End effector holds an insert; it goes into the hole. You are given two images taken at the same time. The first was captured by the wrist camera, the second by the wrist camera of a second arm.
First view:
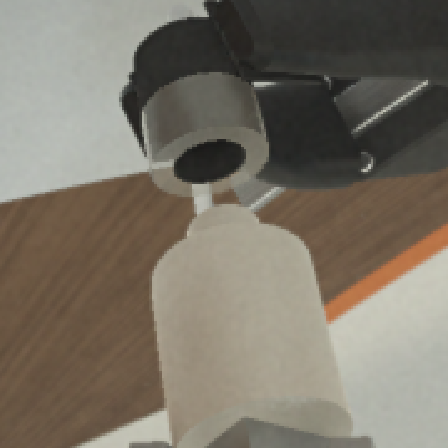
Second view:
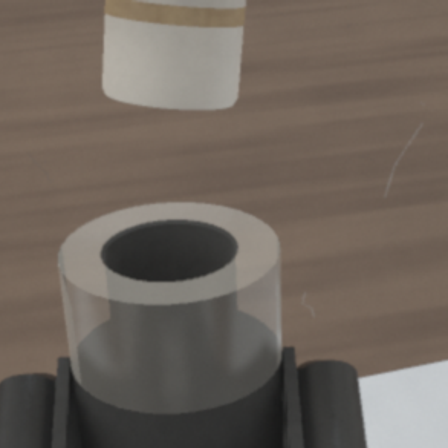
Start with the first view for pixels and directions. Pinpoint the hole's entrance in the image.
(210, 162)
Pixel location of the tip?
(223, 228)
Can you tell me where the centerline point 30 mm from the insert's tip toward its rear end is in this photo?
(253, 393)
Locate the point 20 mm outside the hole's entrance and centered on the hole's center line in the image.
(234, 268)
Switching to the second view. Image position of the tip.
(169, 98)
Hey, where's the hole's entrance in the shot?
(169, 249)
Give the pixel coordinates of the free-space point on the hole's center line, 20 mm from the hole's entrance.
(153, 26)
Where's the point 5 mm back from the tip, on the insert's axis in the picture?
(173, 36)
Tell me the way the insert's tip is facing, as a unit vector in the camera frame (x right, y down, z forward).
[-0.09, 0.93, 0.36]
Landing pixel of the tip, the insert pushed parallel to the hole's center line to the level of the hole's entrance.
(179, 242)
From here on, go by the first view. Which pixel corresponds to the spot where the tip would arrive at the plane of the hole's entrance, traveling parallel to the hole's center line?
(207, 157)
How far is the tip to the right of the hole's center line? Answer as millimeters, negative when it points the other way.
-0.3
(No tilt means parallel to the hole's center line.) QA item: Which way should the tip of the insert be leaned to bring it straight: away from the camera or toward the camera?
The tip should be leaned 12.9° toward the camera.
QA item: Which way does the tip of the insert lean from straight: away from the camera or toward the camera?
The tip leans 12.9° away from the camera.
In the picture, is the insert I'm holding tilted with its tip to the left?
No
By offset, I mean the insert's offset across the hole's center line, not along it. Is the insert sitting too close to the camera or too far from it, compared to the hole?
Too close
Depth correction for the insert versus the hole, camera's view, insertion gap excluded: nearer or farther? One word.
farther
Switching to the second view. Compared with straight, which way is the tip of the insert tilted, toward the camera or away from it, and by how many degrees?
Toward the camera, 10.8°
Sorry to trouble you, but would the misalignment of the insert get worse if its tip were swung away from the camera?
No
